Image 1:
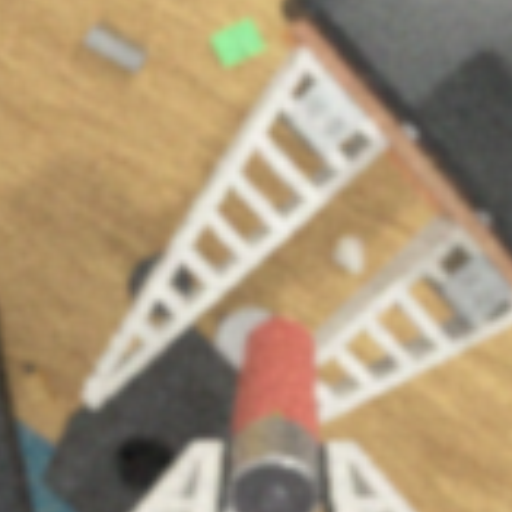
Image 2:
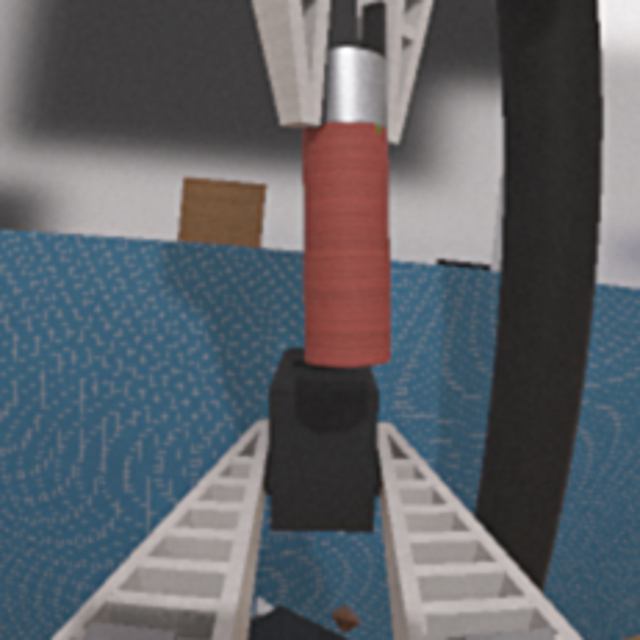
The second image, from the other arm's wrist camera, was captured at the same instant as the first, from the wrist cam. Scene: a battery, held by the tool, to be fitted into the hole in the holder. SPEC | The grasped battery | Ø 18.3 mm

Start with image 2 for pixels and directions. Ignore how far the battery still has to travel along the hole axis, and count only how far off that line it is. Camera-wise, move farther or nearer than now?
Farther
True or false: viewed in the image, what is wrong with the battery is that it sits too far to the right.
True
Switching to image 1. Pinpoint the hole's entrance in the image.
[144, 464]
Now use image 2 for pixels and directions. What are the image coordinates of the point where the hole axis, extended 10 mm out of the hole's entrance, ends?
[323, 330]
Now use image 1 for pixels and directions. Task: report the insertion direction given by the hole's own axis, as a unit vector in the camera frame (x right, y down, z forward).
[-0.01, -0.34, 0.94]
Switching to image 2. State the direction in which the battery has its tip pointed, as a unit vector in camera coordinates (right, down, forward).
[0.01, 1.00, 0.07]
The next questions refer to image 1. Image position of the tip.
[279, 349]
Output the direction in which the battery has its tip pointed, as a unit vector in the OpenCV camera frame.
[0.01, -0.39, 0.92]
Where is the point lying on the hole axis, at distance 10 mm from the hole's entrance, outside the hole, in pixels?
[140, 482]
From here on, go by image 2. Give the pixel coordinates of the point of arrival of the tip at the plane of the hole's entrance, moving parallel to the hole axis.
[346, 413]
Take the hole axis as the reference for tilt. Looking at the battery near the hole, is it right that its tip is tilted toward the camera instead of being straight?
Yes
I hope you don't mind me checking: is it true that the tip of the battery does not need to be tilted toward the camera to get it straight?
Yes
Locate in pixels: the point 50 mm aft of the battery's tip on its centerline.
[345, 127]
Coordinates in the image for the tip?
[347, 361]
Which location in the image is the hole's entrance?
[323, 363]
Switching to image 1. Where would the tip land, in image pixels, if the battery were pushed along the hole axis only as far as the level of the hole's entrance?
[279, 332]
